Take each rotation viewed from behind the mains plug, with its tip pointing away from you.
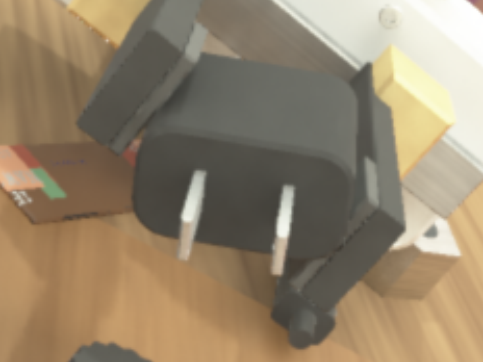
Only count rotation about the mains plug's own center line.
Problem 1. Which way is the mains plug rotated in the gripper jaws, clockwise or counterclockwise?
clockwise

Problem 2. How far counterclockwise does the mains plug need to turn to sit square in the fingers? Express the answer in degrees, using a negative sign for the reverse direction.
30.1
